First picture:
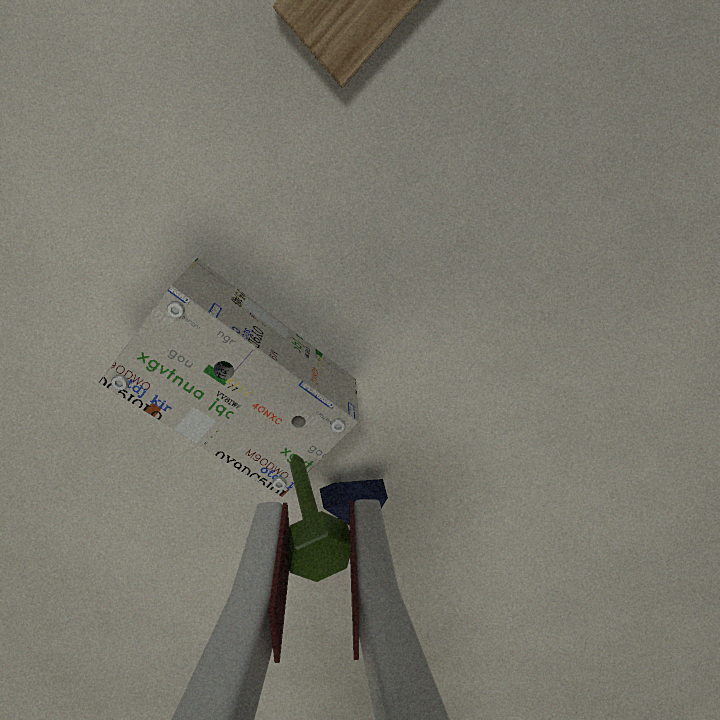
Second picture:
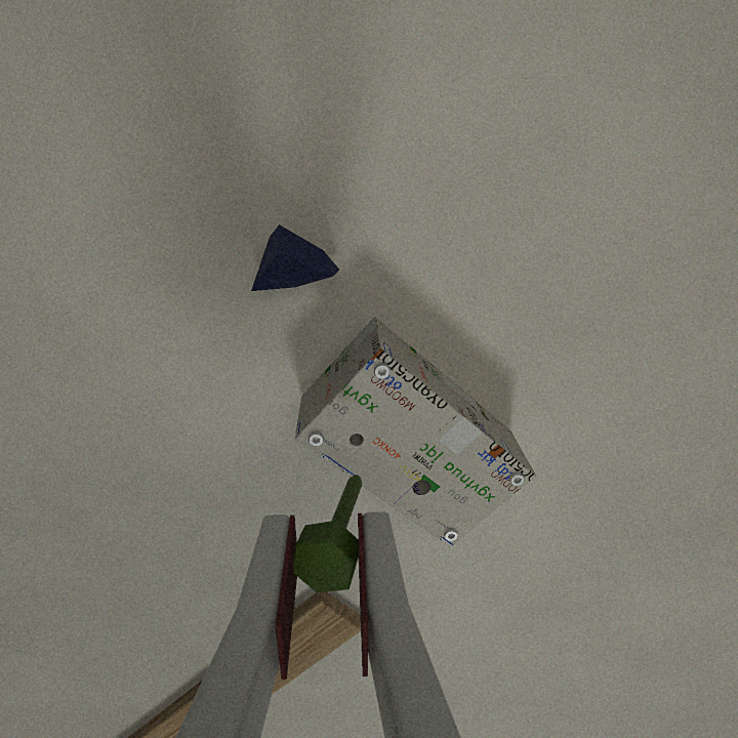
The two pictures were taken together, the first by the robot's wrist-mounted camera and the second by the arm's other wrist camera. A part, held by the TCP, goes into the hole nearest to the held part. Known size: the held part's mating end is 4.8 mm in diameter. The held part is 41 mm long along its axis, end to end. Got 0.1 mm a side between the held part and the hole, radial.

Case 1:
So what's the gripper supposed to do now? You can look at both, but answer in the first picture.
Tilt the part's back end 14° left, pivoting on its leading end. Shift the part 0.6 mm farther from the camera. Then push it straight in.
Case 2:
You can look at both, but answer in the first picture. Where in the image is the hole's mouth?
(298, 422)
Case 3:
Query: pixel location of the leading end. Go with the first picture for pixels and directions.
(295, 457)
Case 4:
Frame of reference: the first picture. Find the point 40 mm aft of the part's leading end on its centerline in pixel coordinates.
(321, 556)
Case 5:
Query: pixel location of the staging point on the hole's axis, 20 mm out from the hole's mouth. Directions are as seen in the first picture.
(294, 455)
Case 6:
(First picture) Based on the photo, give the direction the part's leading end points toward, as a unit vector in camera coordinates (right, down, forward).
[-0.26, -0.48, 0.84]
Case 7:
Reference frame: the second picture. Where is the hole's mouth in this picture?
(356, 440)
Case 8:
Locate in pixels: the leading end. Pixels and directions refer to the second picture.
(356, 477)
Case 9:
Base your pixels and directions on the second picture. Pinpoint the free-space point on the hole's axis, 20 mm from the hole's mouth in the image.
(357, 473)
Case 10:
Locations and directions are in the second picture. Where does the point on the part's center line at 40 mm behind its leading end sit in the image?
(323, 565)
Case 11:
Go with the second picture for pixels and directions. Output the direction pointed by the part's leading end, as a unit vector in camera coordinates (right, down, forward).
[0.20, -0.36, 0.91]
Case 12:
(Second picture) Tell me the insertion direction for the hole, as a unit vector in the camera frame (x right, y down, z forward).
[-0.03, -0.42, 0.91]
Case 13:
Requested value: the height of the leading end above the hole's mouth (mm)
21.9 mm
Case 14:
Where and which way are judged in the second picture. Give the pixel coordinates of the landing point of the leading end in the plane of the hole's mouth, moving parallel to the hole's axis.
(355, 441)
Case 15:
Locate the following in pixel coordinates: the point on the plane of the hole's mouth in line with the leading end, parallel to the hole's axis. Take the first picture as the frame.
(299, 420)
